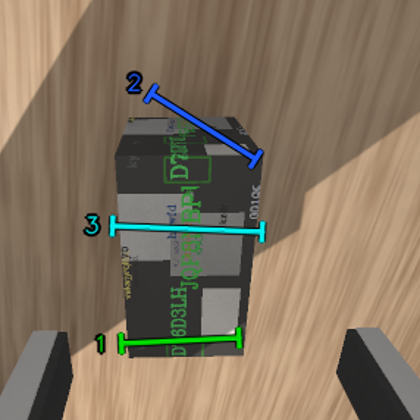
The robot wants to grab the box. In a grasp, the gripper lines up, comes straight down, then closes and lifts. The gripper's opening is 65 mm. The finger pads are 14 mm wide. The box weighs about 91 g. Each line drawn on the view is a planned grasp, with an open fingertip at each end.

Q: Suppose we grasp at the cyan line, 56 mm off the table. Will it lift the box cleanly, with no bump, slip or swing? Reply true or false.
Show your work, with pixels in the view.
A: Open fingertips: (112, 226) and (262, 231)
Way in: clear.
The fingers overlap it by 10 mm from their tips.
Width at the pads: 55 mm
Once gripped, the pads press on it head-on.
Weight: about 91 g
Center of mass: (183, 231), 14 mm horizontally from the middle of where it's gripped
The pads can hold that.
Answer: true
